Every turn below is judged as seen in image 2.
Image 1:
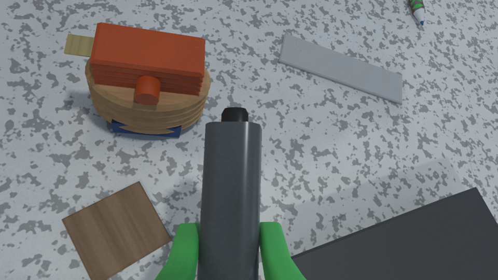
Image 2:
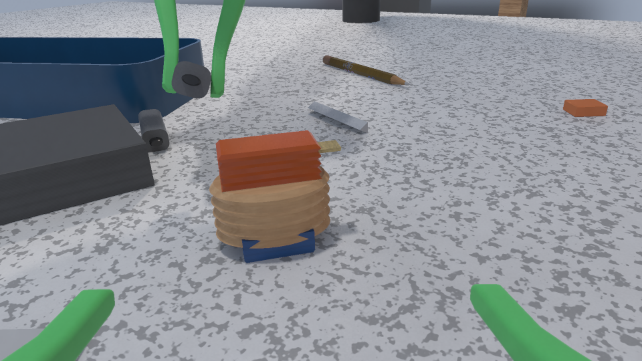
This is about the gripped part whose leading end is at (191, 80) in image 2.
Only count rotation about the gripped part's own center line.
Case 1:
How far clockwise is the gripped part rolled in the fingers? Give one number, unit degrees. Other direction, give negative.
10
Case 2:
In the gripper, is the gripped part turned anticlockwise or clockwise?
clockwise
